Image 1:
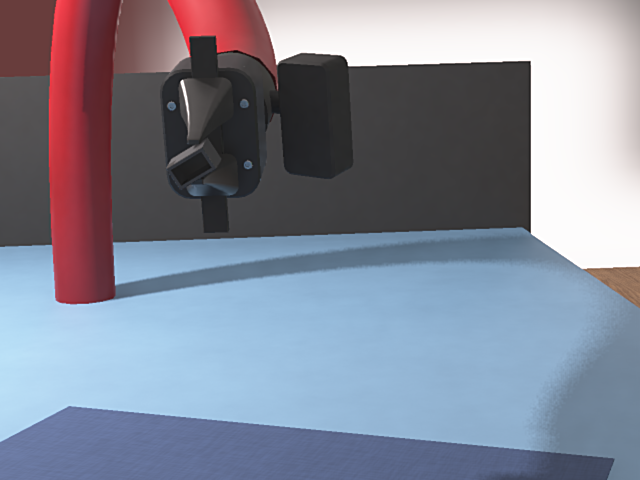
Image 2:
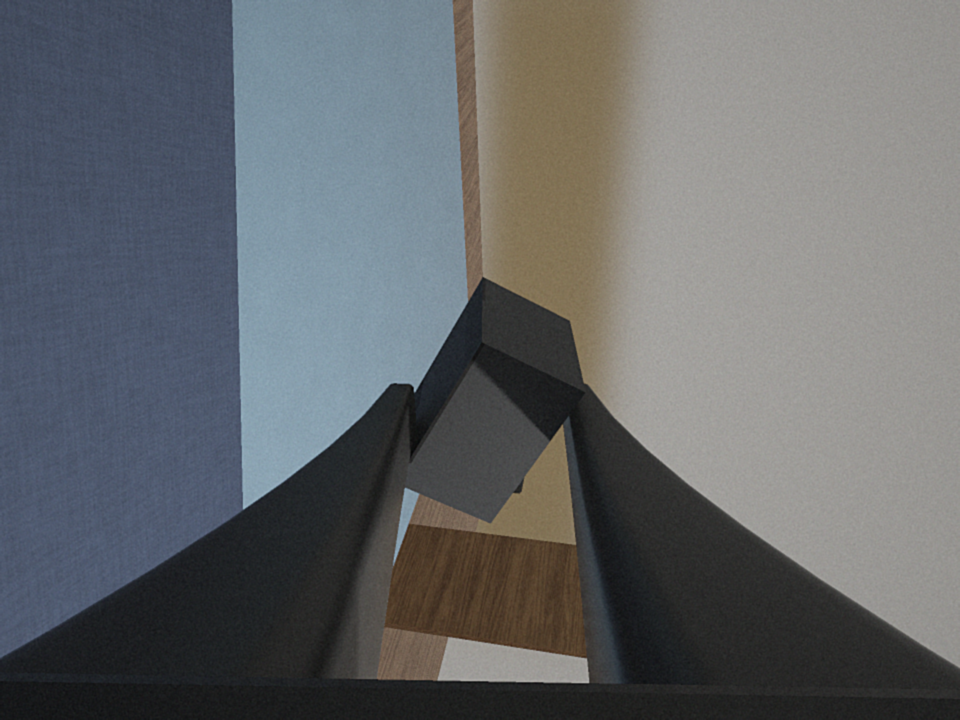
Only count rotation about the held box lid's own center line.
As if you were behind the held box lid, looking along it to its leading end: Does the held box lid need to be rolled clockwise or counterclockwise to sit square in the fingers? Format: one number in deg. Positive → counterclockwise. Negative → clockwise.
+29

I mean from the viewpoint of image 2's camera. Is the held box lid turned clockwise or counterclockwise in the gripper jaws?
clockwise

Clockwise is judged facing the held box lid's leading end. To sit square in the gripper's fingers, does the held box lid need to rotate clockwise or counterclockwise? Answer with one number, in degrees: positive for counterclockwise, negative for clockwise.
-29

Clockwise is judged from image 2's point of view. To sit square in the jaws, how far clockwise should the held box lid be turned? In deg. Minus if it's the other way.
-29
